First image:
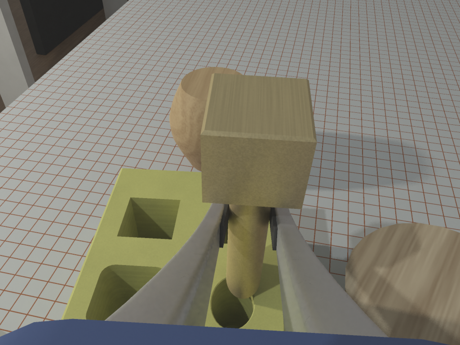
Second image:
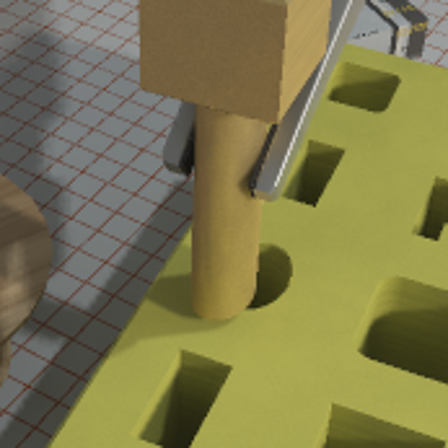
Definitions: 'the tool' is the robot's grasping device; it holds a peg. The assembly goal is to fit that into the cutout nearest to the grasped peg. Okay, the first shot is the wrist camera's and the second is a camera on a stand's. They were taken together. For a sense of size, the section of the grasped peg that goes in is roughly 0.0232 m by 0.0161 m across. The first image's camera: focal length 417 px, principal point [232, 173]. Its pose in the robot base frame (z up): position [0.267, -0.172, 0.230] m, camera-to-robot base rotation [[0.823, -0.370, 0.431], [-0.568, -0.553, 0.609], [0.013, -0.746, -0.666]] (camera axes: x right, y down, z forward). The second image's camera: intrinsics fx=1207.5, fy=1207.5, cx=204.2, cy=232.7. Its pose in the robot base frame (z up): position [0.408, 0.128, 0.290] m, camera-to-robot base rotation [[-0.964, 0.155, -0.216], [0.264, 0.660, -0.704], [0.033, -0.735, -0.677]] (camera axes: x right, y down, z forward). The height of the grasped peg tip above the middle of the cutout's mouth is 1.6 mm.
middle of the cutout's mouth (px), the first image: [232, 301]
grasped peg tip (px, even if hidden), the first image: [243, 277]
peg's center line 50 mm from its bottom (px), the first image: [249, 207]
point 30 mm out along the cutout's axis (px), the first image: [233, 261]
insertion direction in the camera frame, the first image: [-0.01, 0.75, 0.67]
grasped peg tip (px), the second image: [223, 294]
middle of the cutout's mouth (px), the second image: [253, 274]
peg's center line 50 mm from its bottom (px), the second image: [231, 139]
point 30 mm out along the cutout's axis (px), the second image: [260, 190]
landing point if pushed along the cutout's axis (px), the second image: [222, 298]
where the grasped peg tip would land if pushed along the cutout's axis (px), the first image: [243, 279]
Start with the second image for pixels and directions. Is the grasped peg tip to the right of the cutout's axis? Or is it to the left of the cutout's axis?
left
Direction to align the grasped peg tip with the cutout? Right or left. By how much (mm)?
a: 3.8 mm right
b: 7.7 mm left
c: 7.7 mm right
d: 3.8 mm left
c
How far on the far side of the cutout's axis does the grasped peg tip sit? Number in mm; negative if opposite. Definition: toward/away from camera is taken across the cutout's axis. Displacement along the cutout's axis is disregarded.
-10.0
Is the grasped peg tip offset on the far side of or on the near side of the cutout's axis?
near side
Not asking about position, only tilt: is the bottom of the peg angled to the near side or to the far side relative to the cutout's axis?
near side
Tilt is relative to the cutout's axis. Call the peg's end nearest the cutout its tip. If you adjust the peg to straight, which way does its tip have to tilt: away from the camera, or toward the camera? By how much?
Away from the camera, 2.7 degrees
